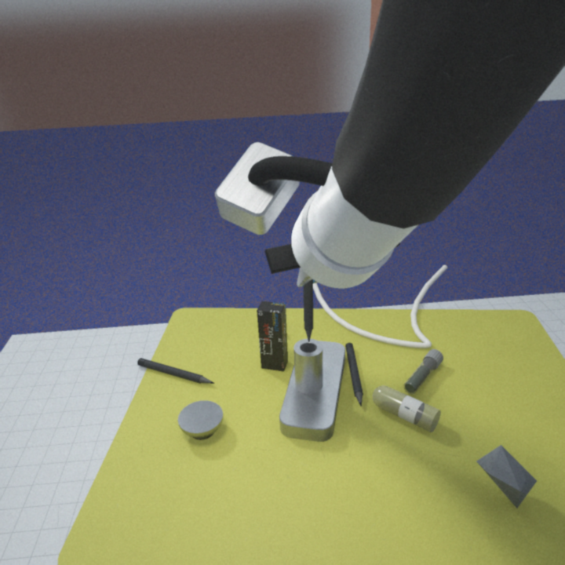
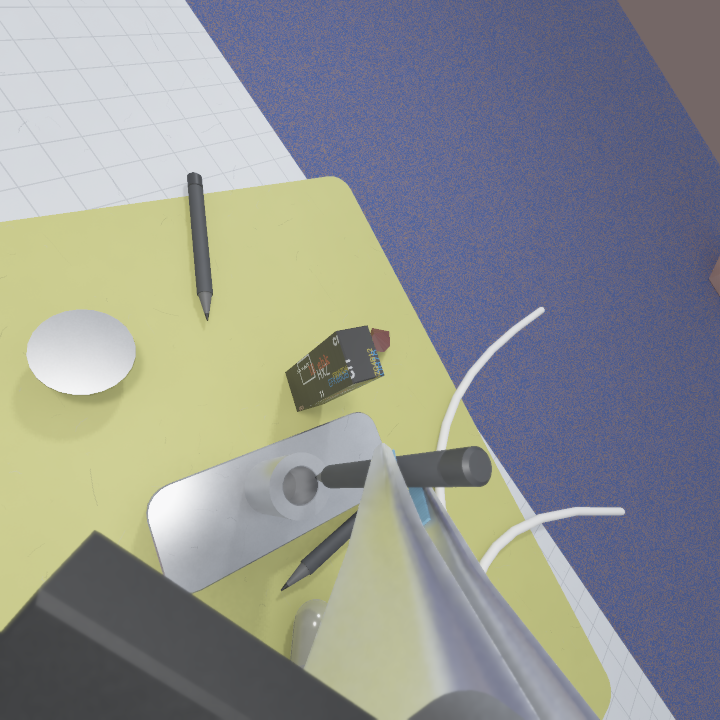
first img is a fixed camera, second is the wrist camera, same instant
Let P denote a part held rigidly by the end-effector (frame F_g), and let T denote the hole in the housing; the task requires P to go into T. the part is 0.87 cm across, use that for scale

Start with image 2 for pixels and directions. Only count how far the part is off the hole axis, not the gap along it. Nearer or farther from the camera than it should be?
farther

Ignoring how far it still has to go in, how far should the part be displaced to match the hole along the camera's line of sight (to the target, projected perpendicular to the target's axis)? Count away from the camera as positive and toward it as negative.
-6.0 mm

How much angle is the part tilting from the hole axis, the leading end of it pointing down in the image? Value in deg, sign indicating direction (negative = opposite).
0

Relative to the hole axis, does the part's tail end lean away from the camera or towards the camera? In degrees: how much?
0°

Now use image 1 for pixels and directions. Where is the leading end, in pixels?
[309, 342]

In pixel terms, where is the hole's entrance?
[308, 347]

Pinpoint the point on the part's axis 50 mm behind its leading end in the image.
[308, 295]

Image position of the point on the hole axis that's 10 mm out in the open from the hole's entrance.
[308, 338]

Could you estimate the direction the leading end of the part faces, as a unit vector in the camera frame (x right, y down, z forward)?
[0.04, 0.87, 0.50]

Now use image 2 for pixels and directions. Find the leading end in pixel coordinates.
[315, 477]

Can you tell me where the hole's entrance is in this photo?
[301, 485]

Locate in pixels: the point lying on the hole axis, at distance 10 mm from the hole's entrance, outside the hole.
[310, 485]

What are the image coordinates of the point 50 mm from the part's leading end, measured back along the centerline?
[376, 473]

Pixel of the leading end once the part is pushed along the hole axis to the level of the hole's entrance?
[314, 477]

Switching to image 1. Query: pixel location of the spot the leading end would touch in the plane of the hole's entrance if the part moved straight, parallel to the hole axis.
[309, 343]

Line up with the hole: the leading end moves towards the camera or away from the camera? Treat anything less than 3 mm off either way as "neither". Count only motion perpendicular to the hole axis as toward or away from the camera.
Towards

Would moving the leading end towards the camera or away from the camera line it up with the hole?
Towards
